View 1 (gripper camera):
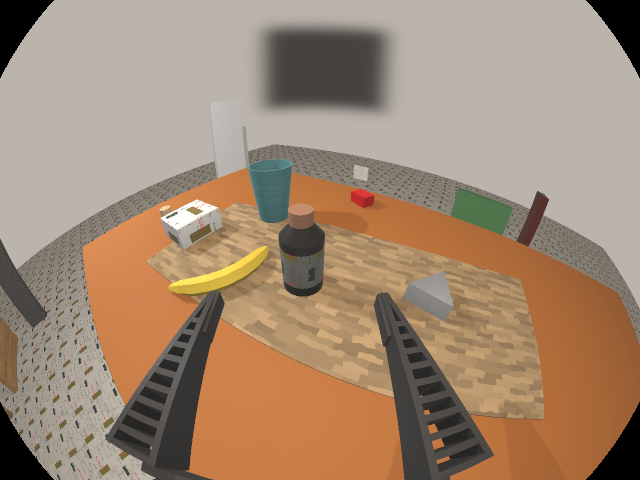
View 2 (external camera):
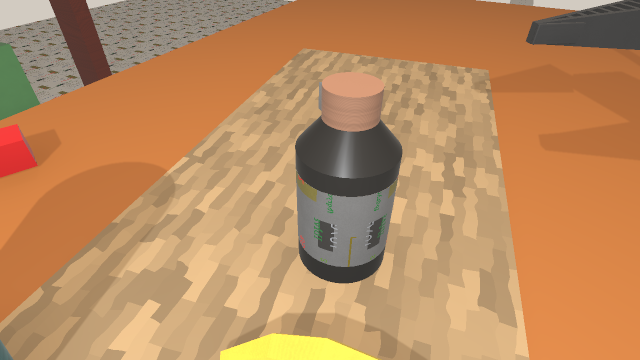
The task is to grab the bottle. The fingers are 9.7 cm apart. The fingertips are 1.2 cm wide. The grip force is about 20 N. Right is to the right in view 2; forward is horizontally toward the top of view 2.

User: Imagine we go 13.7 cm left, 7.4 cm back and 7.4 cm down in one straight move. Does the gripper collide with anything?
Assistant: Yes
